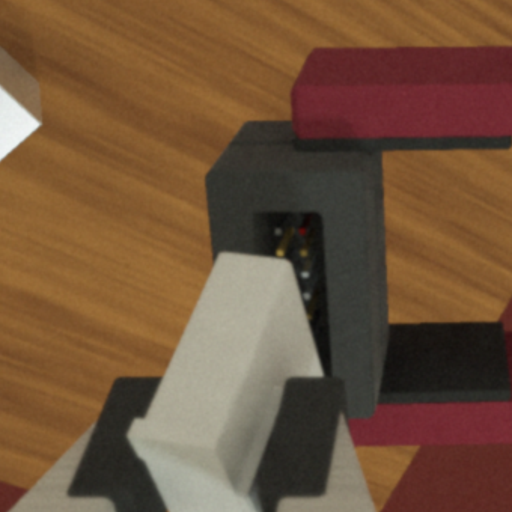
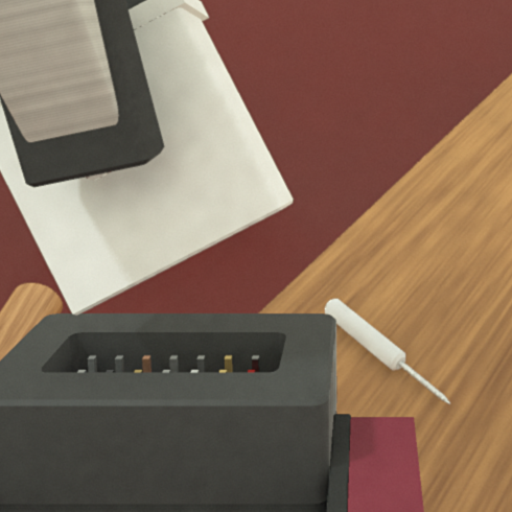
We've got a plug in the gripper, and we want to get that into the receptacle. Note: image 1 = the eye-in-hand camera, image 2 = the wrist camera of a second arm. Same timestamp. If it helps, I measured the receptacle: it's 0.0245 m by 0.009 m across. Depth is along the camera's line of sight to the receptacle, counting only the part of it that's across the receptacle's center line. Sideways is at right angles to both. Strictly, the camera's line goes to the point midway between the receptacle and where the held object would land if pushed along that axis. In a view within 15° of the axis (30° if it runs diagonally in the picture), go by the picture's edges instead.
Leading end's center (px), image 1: [275, 319]
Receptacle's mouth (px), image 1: [293, 301]
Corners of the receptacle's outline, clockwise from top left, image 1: [250, 211], [322, 211], [333, 385], [265, 385]
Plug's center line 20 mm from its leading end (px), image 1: [217, 466]
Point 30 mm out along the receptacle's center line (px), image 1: [245, 423]
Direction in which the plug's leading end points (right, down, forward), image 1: [0.19, -0.75, 0.63]
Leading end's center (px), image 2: [188, 256]
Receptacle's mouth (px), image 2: [169, 351]
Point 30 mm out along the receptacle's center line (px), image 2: [154, 73]
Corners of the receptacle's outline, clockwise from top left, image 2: [72, 332], [287, 332], [278, 372], [36, 372]
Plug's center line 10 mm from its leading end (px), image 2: [145, 172]
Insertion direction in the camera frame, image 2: [0.00, 0.98, 0.19]
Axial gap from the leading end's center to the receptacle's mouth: 10.6 mm
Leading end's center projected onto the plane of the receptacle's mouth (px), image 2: [193, 350]
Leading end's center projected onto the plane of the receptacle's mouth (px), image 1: [290, 282]
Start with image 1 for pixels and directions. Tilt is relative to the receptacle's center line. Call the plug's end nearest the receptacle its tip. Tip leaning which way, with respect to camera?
Toward the camera.
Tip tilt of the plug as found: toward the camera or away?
As found, the tip is tilted 30° toward the camera.
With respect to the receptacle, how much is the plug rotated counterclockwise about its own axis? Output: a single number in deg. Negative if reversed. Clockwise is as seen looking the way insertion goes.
0
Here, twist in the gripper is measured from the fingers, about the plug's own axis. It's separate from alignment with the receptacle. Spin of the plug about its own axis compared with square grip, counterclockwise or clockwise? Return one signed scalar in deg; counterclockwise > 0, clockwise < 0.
3
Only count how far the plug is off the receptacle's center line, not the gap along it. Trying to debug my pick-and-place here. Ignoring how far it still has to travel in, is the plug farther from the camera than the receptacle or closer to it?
Closer
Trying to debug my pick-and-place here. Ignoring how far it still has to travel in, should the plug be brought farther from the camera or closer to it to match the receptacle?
Farther
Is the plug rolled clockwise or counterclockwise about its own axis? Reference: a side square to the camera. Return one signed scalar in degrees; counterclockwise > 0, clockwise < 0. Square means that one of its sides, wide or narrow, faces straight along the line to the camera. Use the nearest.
23
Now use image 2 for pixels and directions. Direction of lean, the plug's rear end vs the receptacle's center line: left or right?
Left
